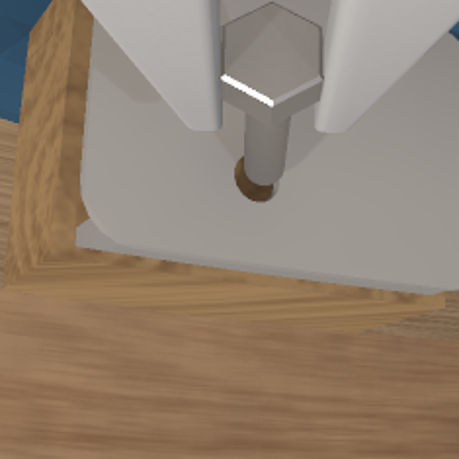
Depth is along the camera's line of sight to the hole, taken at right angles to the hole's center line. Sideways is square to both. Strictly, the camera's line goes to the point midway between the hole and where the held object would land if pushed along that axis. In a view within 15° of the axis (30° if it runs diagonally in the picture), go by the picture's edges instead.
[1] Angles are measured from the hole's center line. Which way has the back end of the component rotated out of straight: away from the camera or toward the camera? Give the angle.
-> Toward the camera, 23.3°

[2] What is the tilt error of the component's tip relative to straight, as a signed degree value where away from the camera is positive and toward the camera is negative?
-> +23.3°

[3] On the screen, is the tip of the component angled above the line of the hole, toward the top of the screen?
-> No

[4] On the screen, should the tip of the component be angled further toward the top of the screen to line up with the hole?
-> Yes

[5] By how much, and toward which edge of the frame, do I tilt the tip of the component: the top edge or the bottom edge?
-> 16.3° toward the top edge

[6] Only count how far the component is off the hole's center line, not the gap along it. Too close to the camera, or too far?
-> Too far.

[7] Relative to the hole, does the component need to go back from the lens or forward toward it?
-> Forward toward the lens, 1.1 mm.

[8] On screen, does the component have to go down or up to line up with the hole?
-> Down

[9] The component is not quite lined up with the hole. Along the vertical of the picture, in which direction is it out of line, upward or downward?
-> Upward
